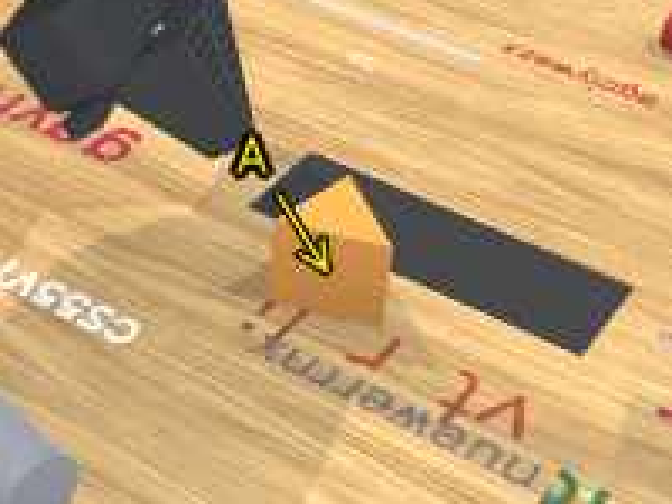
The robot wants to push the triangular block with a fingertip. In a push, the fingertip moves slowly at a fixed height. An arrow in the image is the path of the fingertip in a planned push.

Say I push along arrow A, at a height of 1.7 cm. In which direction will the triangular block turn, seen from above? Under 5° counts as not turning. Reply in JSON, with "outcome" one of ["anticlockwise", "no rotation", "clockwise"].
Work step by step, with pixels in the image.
The push goes from [278, 194] to [325, 269].
In the image, it goes mostly down.
The center of mass is at [334, 254].
The push's line passes left of the center of mass.
Pushing down, left of the center of mass, turns it counterclockwise.
Answer: {"outcome": "anticlockwise"}
